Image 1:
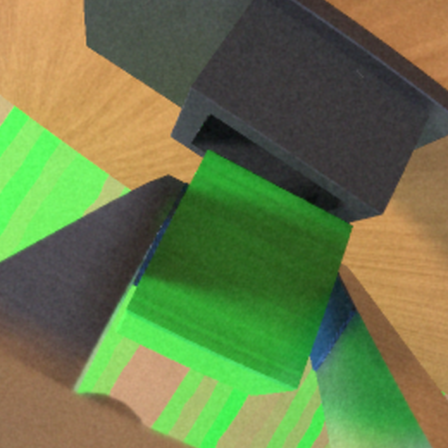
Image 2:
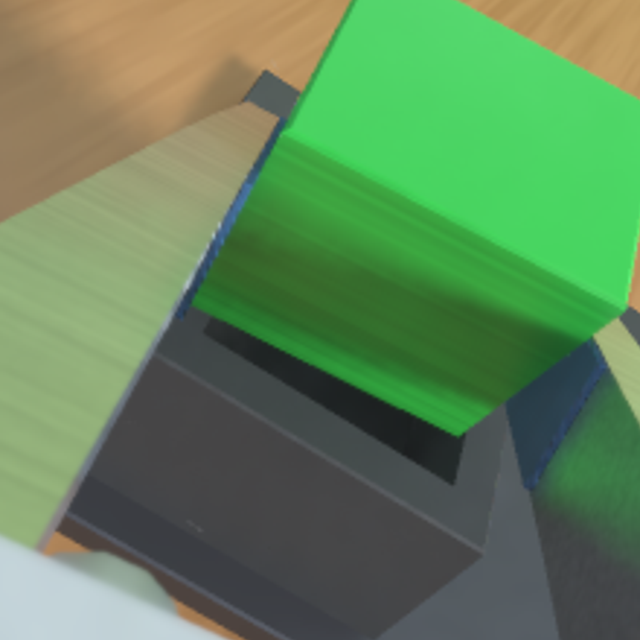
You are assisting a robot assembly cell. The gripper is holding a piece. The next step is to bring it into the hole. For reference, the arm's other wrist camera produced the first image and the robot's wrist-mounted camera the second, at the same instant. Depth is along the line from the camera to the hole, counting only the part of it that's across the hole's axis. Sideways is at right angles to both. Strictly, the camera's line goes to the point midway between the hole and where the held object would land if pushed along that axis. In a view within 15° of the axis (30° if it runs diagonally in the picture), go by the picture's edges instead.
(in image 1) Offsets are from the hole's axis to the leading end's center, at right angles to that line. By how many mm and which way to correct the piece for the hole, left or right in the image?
4.5 mm left
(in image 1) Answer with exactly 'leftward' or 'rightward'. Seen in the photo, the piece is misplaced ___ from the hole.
rightward
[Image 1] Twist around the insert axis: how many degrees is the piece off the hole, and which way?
3°, counterclockwise
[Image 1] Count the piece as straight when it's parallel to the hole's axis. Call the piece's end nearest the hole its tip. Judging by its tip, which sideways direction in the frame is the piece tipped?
Left
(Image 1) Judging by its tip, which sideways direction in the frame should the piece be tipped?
Right
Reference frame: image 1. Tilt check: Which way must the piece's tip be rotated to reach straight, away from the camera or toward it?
The tip must be rotated 14° toward the camera.
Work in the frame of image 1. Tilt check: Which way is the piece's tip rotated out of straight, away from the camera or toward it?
The tip is rotated 14° away from the camera.
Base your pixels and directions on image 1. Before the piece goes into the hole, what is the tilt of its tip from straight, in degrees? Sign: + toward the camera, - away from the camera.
-14°
